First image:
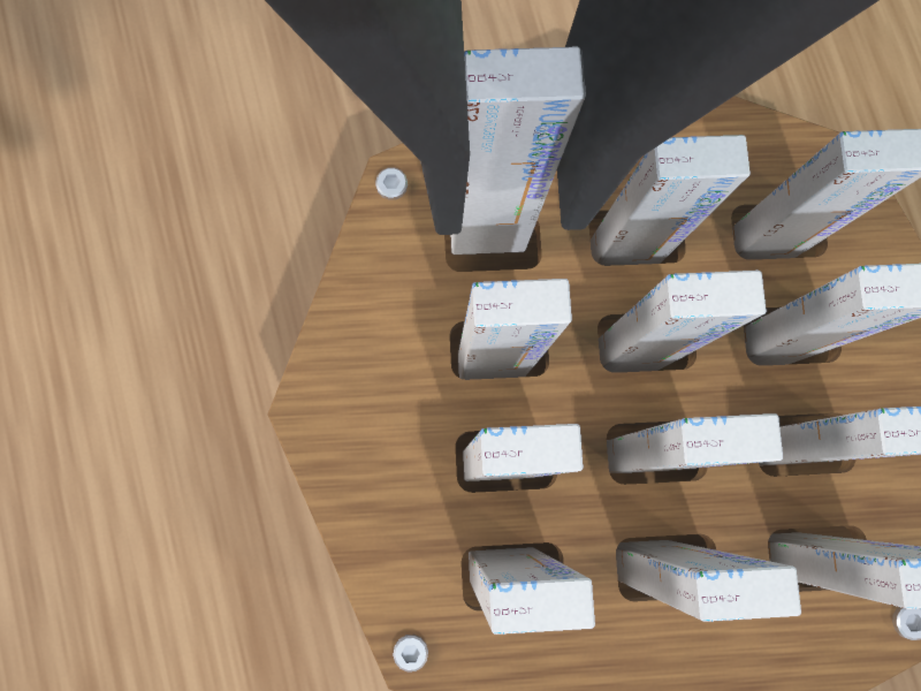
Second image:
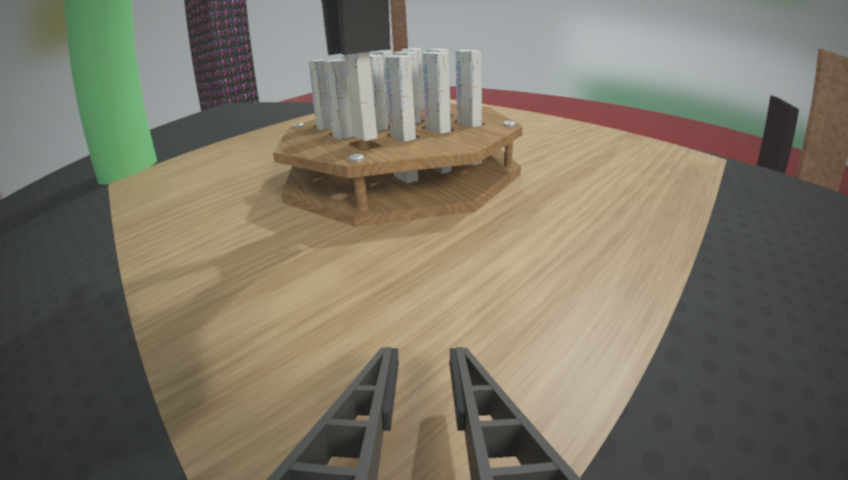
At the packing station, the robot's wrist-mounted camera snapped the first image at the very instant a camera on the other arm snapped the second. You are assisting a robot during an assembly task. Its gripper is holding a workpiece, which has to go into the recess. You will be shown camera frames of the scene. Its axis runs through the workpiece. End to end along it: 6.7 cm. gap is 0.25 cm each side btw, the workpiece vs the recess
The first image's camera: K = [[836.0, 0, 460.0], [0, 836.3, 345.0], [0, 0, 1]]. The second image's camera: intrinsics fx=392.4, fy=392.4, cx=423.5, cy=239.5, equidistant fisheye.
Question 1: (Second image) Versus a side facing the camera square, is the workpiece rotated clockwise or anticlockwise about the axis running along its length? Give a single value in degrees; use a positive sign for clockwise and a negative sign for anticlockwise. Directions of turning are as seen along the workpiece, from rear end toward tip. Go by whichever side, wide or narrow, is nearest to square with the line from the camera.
-23

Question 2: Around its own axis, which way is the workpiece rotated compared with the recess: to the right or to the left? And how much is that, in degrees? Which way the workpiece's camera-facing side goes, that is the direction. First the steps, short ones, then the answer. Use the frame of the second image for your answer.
Across its tip, its midline runs from (358, 138) to (371, 135)
Matched to the recess, that would run from (358, 138) to (371, 135)
So it's rolled about 0°
Final answer: 0°

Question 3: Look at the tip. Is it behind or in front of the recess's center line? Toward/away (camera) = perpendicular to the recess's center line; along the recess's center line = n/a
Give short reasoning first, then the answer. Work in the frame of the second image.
The second image: tip at (364, 137), recess at (364, 144)
The first image: tip at (487, 236), recess at (492, 242)
Let g be the gap along the axis, d the offset away from the second image's camera, and s the offset to the right in the second image
s ≈ 0.6 mm
In the second image it looks 3.8 mm out along the axis: 0.96 g + 0.27 d = 3.8
In the first image it looks -1.3 mm across the axis (right is positive): 0.99 d - 0.11 s = -1.3
Solving: g = 4.3 mm, d = -1.2 mm
Final answer: In front
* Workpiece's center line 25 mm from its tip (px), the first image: (497, 193)
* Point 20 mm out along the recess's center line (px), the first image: (500, 210)
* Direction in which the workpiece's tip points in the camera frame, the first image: [-0.04, 0.17, 0.98]
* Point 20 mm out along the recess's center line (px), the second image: (360, 106)
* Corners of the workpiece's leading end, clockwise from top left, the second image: (352, 135), (364, 133), (377, 138), (364, 141)
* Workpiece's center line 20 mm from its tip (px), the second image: (360, 97)
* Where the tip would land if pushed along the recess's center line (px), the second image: (365, 145)
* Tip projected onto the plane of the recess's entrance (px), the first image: (486, 242)
